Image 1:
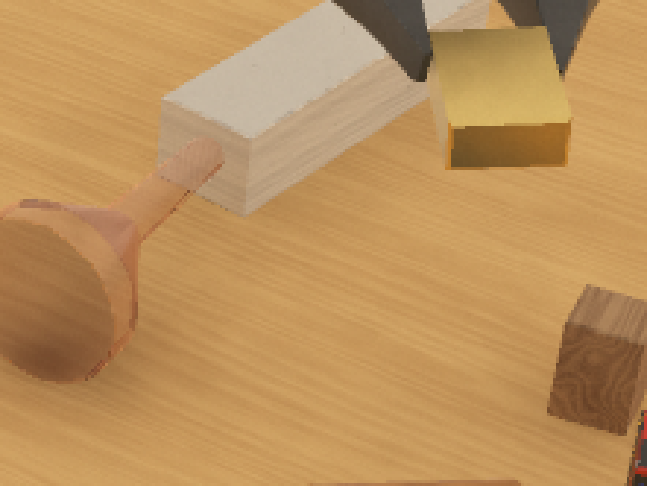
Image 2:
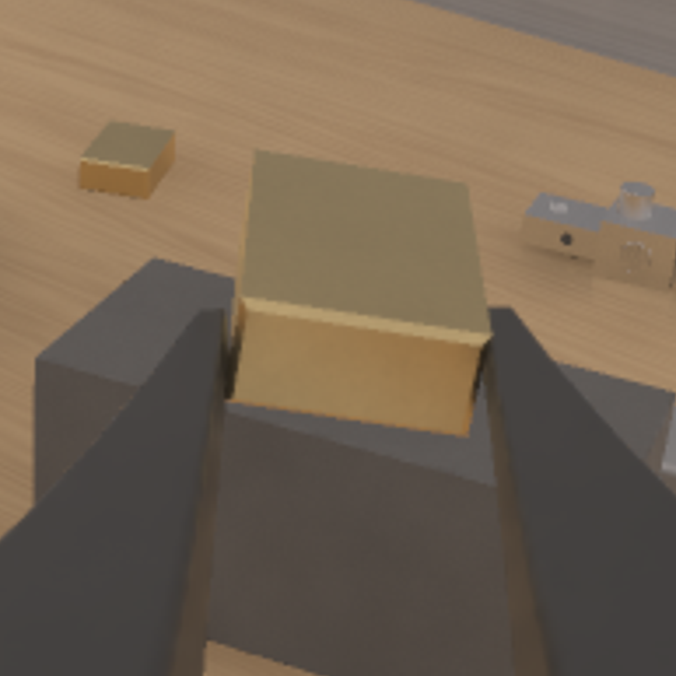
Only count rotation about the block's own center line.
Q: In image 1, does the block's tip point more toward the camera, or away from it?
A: Toward
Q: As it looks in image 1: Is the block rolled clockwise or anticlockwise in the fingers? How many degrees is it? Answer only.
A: Anticlockwise, 11°
